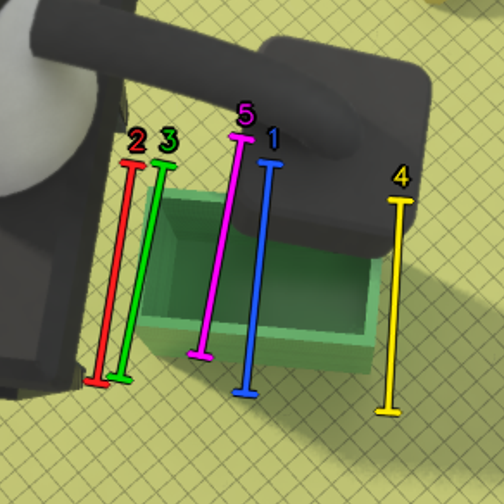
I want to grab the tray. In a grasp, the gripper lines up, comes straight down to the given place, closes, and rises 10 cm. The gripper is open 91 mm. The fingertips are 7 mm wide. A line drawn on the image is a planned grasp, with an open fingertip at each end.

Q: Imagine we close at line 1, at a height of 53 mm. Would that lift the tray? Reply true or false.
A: true
